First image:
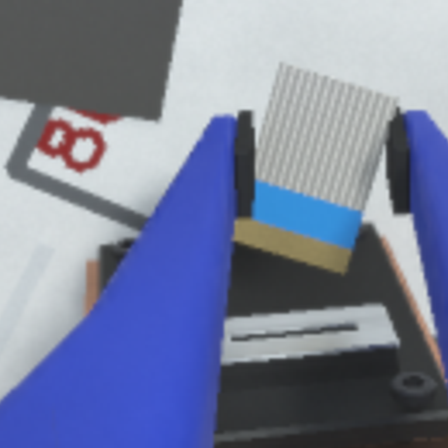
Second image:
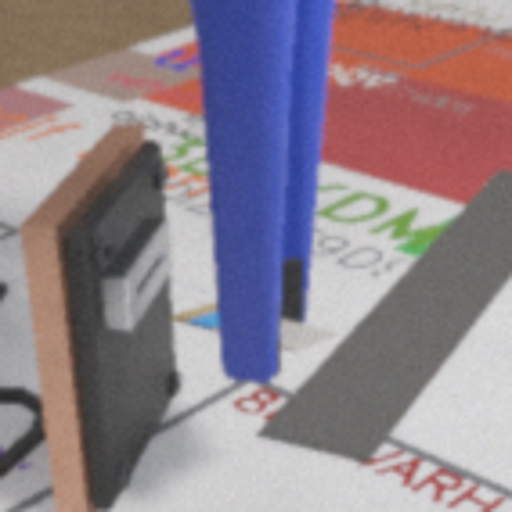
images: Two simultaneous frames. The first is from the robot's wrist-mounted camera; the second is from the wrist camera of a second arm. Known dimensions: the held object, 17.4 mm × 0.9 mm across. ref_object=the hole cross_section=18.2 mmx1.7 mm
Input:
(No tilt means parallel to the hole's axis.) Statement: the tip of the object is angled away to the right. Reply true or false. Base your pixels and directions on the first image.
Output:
false
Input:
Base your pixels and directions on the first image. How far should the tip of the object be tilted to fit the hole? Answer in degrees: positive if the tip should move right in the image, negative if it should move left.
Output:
+17°
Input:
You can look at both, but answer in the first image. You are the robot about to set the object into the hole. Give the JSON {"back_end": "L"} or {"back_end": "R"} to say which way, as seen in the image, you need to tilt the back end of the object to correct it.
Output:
{"back_end": "L"}
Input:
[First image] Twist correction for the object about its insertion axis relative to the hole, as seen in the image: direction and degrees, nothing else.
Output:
counterclockwise 16°
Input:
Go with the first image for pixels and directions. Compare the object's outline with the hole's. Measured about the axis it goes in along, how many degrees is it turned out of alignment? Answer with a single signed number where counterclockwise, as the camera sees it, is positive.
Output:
-16 degrees
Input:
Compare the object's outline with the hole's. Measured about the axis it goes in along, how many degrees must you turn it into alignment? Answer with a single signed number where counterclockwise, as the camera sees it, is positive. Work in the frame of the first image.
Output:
+16 degrees
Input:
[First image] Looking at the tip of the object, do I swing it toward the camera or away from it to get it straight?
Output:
Away
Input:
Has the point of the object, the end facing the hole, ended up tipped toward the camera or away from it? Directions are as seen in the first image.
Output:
Toward the camera
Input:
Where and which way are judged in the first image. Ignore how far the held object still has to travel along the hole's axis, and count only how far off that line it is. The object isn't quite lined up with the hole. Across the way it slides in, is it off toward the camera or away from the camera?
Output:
away
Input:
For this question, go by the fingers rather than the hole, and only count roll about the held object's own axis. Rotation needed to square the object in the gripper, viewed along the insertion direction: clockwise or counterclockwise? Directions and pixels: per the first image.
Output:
Counterclockwise
